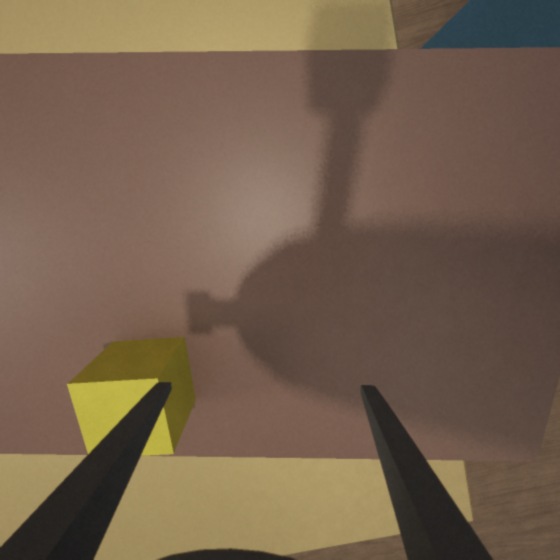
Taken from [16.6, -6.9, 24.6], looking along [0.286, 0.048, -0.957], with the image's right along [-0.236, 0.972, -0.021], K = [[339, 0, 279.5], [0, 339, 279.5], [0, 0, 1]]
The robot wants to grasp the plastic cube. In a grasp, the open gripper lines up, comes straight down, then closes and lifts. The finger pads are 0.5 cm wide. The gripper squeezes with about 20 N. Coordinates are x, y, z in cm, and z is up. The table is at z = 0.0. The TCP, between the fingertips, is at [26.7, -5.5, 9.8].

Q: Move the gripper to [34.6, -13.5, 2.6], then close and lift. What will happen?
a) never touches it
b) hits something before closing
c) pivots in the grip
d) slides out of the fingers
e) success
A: e

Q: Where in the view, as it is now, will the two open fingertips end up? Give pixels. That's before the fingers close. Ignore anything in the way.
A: [83, 394] and [207, 396]

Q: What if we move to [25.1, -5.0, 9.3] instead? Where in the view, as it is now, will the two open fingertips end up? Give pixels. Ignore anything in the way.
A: [188, 355] and [376, 358]

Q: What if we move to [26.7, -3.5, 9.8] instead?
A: [209, 393] and [397, 396]

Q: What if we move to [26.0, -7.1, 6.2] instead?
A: [166, 334] and [324, 336]

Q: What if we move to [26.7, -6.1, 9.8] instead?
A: [159, 382] and [348, 385]

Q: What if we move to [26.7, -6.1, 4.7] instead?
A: [188, 337] and [335, 339]

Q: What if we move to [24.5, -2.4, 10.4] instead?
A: [237, 367] and [439, 370]
